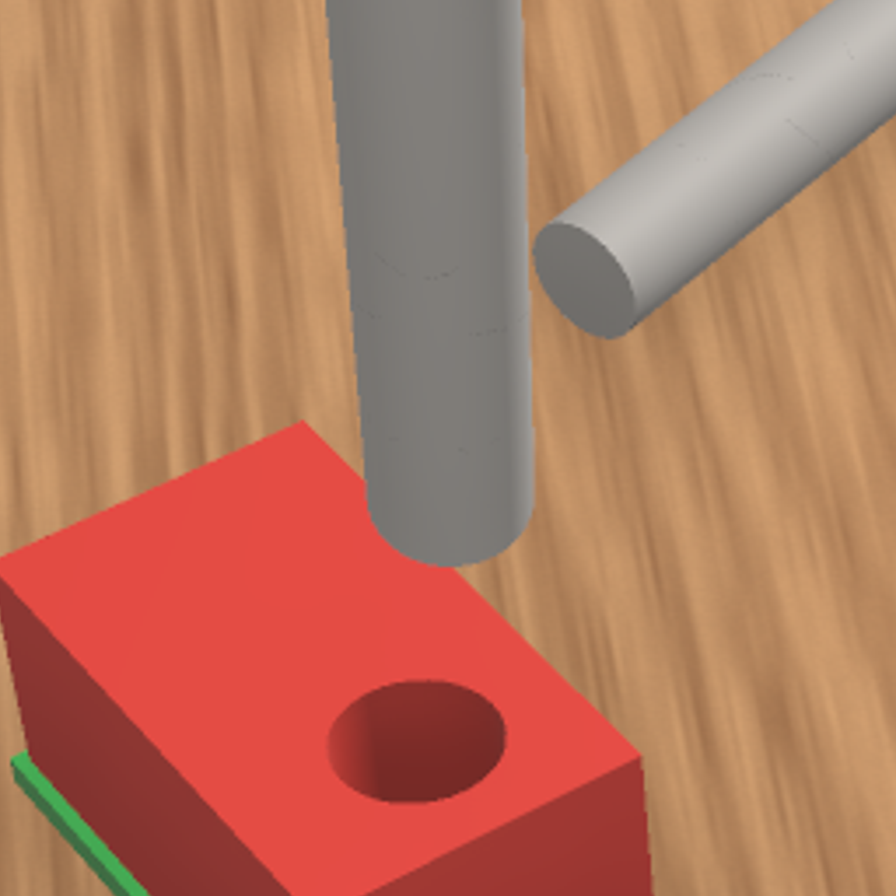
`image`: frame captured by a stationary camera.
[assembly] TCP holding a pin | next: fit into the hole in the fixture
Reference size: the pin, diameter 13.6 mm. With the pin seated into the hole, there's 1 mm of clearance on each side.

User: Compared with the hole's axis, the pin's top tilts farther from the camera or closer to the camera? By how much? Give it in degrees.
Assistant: 17° closer
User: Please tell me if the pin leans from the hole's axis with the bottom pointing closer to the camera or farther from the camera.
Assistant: farther
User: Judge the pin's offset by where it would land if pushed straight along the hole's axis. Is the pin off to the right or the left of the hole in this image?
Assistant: The right
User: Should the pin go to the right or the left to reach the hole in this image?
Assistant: The left
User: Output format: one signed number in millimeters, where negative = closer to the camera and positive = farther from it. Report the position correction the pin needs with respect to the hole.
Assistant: 3.2
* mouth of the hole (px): (416, 741)
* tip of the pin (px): (450, 495)
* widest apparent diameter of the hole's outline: 180 px
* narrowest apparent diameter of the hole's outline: 122 px
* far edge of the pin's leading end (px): (442, 425)
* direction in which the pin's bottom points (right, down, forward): [-0.08, 0.44, 0.89]
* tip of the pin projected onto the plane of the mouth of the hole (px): (481, 759)
